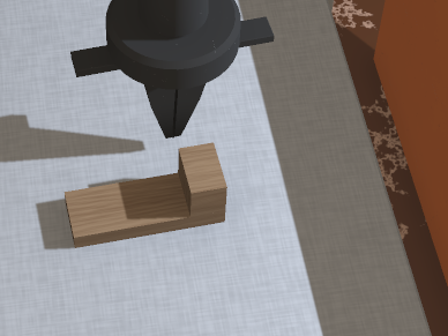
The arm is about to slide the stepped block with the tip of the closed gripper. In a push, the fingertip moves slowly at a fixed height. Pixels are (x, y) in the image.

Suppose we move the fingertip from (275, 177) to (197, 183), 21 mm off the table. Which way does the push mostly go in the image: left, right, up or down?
left

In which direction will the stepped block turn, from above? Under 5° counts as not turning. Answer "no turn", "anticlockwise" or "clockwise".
no turn
